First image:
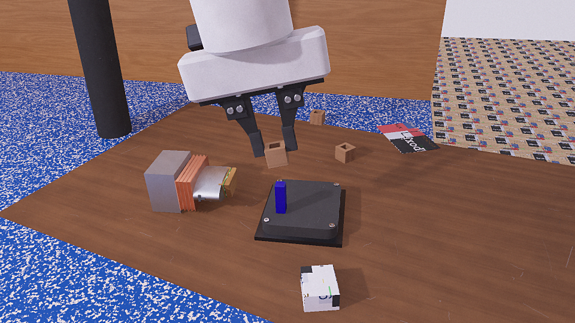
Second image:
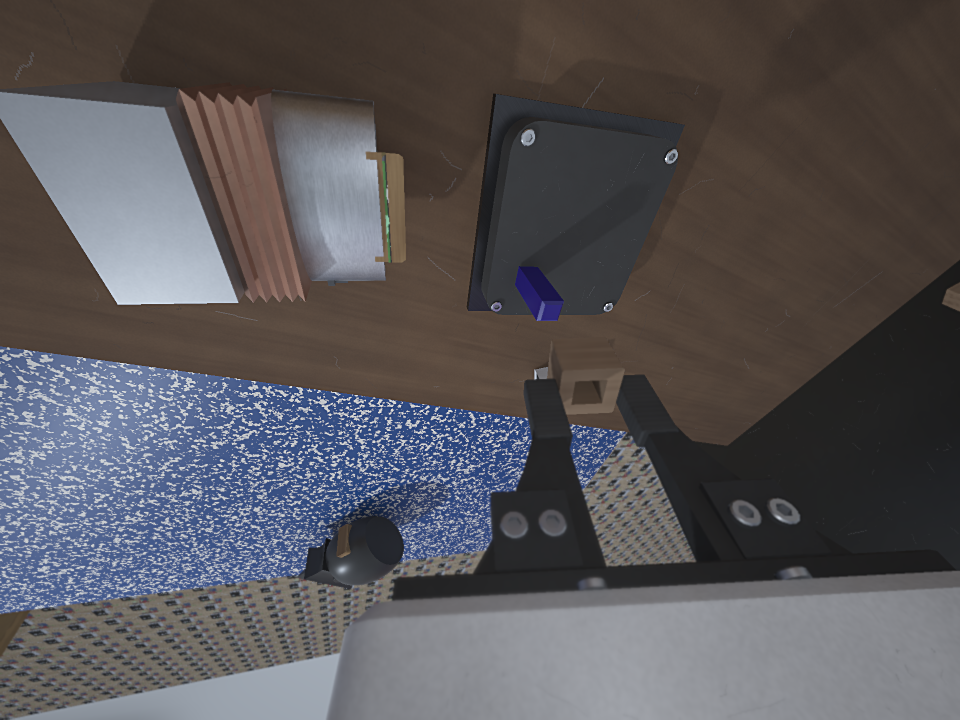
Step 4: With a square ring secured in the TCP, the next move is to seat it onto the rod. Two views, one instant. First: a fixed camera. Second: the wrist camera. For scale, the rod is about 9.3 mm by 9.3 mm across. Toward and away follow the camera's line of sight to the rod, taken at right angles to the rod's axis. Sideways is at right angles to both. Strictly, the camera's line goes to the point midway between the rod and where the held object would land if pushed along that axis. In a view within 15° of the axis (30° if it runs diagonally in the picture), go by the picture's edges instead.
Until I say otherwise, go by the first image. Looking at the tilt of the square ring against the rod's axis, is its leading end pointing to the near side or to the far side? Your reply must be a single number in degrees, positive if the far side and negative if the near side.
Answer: -4
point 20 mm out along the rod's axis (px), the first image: [279, 165]
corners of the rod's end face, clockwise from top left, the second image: [545, 304], [561, 304], [556, 320], [540, 320]
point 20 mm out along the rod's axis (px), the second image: [571, 342]
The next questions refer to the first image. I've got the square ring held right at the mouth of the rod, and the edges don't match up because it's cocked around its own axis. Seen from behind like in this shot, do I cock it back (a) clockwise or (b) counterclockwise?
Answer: a
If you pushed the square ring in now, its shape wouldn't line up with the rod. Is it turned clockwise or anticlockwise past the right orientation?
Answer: It's turned anticlockwise past it.
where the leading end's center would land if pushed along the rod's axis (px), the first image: [279, 185]
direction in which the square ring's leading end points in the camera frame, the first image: [0.21, 0.87, 0.44]
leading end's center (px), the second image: [575, 359]
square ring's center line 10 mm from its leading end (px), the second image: [582, 378]
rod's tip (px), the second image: [551, 312]
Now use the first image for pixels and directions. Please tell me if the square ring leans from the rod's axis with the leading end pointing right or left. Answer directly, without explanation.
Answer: right
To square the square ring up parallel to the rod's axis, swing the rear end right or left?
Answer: right
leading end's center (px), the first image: [279, 162]
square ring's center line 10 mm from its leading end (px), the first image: [276, 152]
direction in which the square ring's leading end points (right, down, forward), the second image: [-0.03, -0.60, 0.80]
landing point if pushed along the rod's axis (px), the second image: [549, 320]
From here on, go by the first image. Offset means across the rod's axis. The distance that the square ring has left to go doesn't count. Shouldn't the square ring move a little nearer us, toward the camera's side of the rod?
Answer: No
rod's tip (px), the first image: [280, 183]
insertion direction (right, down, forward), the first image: [0.03, 0.86, 0.51]
